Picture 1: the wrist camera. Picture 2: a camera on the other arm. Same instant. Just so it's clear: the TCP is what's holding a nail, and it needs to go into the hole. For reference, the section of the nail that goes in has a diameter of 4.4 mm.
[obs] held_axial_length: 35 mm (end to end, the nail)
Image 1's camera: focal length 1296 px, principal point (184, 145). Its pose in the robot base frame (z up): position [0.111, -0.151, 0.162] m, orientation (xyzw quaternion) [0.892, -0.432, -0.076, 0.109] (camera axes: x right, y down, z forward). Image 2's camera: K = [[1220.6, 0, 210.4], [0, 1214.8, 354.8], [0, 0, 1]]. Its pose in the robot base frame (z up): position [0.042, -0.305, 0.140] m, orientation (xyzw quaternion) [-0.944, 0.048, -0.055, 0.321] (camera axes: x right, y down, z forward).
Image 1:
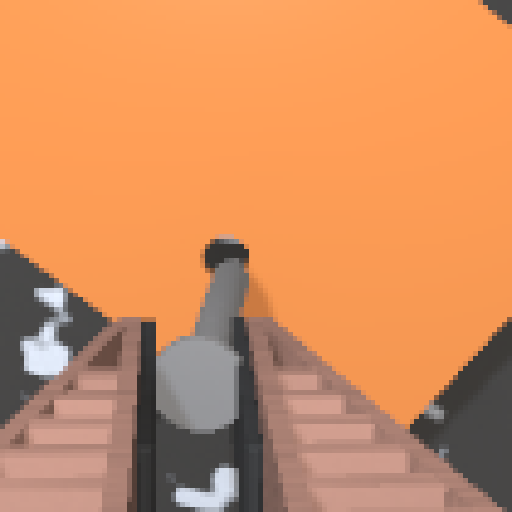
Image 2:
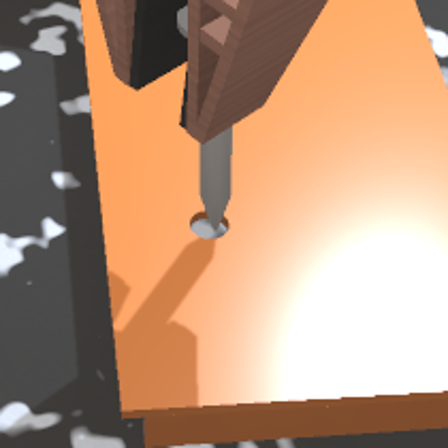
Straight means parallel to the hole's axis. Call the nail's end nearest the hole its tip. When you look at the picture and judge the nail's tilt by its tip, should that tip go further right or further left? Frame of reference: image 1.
The tip should go further left.
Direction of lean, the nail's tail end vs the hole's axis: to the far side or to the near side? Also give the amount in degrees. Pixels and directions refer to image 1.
0°
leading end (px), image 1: (236, 260)
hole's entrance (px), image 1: (225, 258)
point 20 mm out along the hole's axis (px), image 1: (223, 322)
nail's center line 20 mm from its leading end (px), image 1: (217, 323)
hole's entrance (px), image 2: (209, 224)
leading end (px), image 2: (215, 229)
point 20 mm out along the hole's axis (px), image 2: (220, 119)
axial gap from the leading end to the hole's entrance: 0.2 mm
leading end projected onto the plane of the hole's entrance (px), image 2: (215, 230)
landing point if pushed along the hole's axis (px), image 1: (236, 259)
